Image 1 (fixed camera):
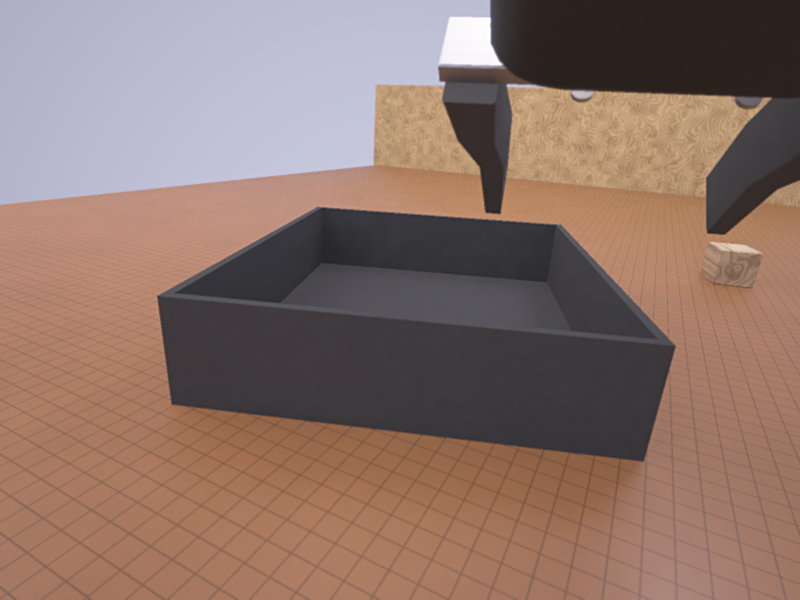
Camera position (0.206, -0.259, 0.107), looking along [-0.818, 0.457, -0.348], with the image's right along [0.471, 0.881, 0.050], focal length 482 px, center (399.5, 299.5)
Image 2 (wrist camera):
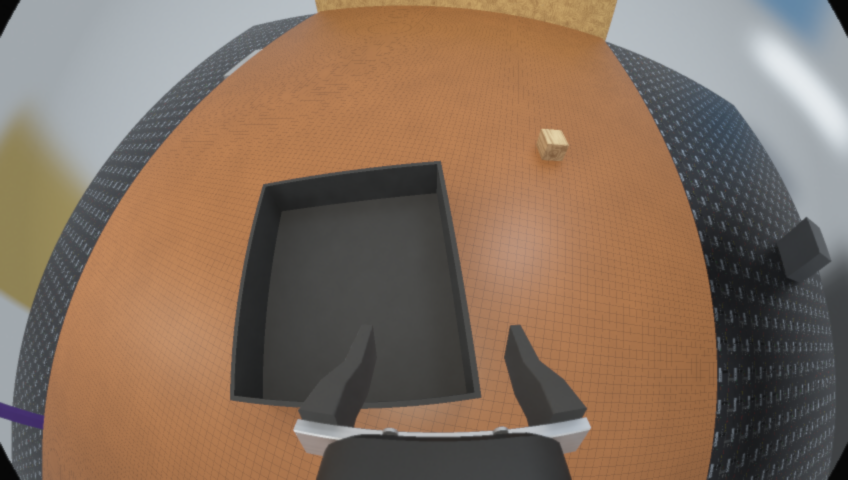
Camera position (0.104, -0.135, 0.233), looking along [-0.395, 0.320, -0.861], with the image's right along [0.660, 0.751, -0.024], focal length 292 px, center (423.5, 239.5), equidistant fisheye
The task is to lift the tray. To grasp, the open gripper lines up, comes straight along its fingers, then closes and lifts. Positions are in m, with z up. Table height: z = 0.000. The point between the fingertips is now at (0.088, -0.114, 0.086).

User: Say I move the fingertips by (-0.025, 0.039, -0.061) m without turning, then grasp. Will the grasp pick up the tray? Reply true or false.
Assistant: true

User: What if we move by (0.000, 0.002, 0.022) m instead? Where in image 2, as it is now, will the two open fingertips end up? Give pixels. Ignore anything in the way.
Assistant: (370, 329) and (522, 329)

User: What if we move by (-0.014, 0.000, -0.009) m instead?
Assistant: (362, 325) and (484, 327)

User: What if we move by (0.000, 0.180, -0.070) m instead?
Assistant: (543, 222) and (601, 223)

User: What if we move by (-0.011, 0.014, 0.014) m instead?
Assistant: (378, 301) and (516, 301)
